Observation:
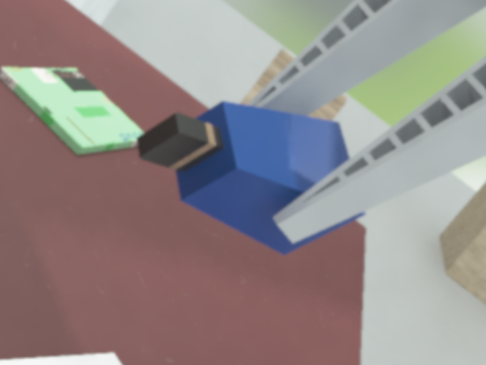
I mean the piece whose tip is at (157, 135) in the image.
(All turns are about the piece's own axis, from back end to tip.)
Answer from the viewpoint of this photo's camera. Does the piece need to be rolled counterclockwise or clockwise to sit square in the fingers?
Counterclockwise
